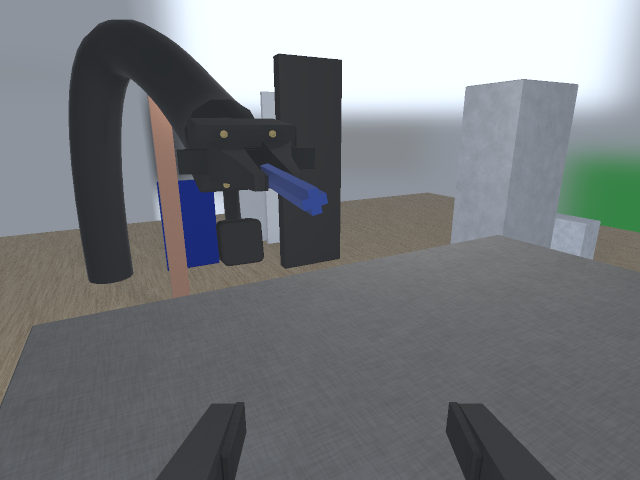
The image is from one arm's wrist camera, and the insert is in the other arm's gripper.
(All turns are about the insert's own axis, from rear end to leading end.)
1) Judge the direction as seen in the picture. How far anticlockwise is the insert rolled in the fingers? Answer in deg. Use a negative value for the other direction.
13
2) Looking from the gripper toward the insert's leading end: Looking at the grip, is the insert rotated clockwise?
Yes
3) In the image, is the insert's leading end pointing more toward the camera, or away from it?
Toward
